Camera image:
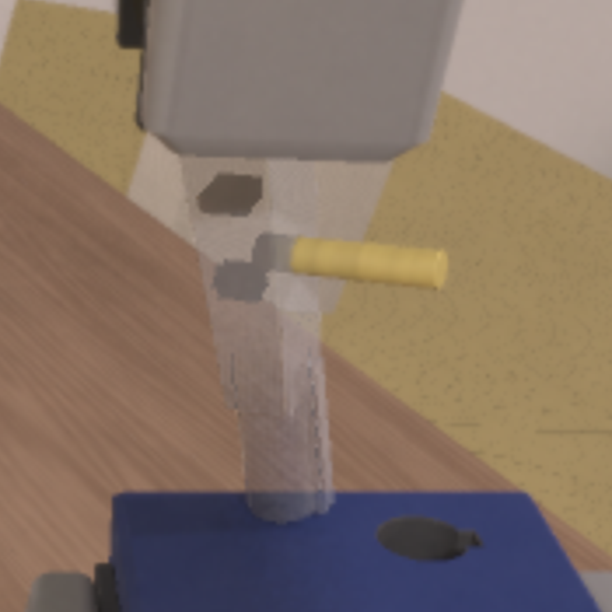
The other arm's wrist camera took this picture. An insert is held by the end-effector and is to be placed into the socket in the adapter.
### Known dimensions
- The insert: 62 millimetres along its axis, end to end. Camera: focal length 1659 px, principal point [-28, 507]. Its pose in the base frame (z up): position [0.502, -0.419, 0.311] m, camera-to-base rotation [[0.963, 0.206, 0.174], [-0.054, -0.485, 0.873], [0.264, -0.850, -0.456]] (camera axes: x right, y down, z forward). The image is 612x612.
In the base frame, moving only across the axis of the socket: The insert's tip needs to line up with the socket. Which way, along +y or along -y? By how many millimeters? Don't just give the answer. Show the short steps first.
Move right ≈ 10.9 mm, along [0.92, -0.31, 0.25]
Move to the far side ≈ -2.0 mm, along [0.30, 0.95, 0.08]
y: 10.9 × -0.31 + -2.0 × 0.95 = -5.3 mm
Answer: 5.3 mm -y

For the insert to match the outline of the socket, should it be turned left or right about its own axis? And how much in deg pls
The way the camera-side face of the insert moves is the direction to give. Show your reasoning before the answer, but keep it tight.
Across its tip, its midline runs from [245, 493] to [325, 507]
Matched to the socket, that would run from [242, 507] to [327, 493]
So it's rolled about 32° left
Answer: 32 degrees right

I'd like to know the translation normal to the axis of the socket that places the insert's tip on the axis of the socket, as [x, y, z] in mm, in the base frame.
[9.4, -5.2, 2.6]

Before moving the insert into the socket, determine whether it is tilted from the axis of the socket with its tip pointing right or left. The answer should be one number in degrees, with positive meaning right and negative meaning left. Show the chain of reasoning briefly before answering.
Tip at [284, 500]
20 mm back along its center line: [262, 284]
If it were straight, that would be at [309, 264]
The difference has a component of 41.8 px left
At about 13.75 px/mm, that's 41.8 / 13.75 = 3.0 mm
Its tail end leans asin(3.0 / 20) = 9° that way, so its tip points right
Answer: +9

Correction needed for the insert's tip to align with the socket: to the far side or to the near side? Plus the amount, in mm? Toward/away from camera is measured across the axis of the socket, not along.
2.0 mm to the near side

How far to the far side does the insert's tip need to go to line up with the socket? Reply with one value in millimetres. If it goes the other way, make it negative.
-2.0

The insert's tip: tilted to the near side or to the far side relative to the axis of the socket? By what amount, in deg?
10 degrees to the far side

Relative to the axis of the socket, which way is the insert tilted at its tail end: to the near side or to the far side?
Near side

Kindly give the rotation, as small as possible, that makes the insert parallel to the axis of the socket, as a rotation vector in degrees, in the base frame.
[-7, 11, -2]

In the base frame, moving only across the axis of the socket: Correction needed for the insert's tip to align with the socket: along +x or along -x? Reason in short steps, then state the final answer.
Move right ≈ 10.9 mm, along [0.92, -0.31, 0.25]
Move to the far side ≈ -2.0 mm, along [0.30, 0.95, 0.08]
x: 10.9 × 0.92 + -2.0 × 0.3 = 9.4 mm
Answer: +x

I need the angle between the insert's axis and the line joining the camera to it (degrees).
53

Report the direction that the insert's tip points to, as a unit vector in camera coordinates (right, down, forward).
[0.19, 0.79, 0.59]

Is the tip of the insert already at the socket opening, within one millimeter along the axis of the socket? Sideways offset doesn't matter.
Yes

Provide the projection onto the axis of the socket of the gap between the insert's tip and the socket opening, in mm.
0.8

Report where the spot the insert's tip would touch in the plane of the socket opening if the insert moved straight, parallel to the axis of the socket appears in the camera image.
[283, 509]
